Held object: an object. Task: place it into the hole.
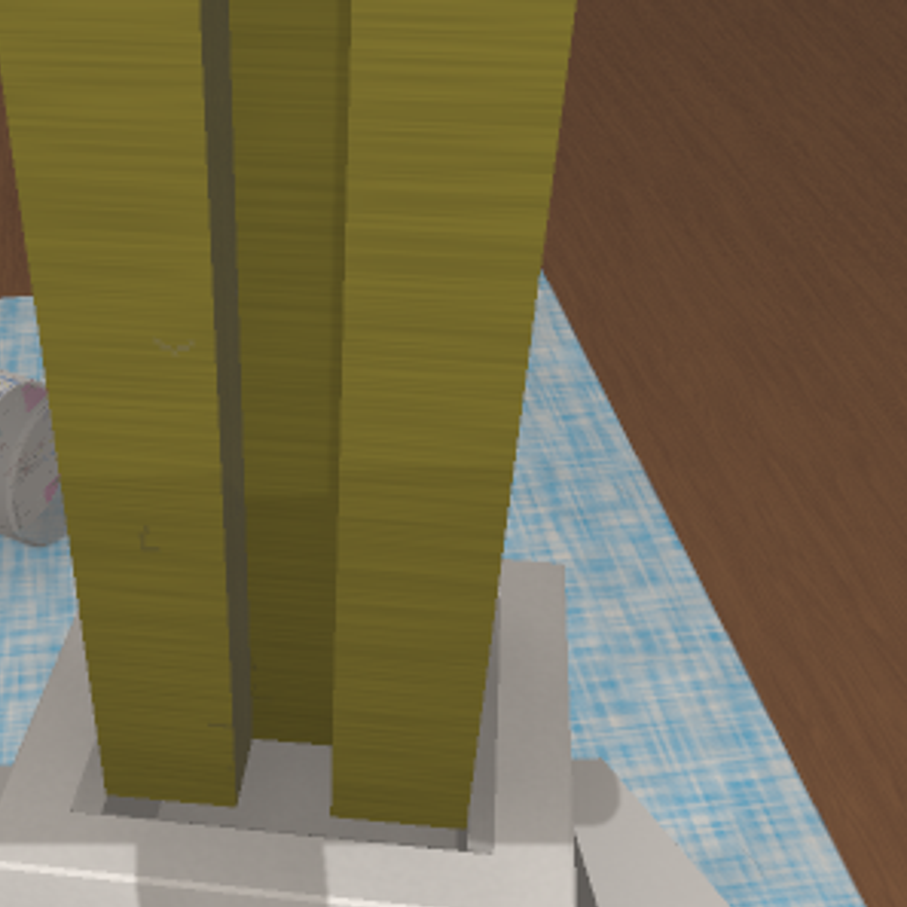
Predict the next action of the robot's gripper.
It's lined up and straight, so slide it straight in.

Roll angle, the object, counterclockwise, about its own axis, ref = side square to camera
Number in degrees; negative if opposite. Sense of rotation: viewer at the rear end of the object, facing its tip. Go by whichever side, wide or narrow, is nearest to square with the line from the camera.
-7.0
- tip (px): (306, 693)
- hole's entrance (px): (305, 692)
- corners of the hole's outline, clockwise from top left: (173, 578), (480, 604), (469, 834), (98, 796)
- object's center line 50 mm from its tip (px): (310, 107)
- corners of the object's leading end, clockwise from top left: (177, 583), (477, 607), (466, 830), (105, 795)
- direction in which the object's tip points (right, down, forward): [0.01, 0.73, 0.68]
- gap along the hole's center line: 0.0 cm
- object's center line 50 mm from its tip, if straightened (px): (313, 108)
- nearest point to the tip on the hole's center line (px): (305, 690)
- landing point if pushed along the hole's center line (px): (306, 695)
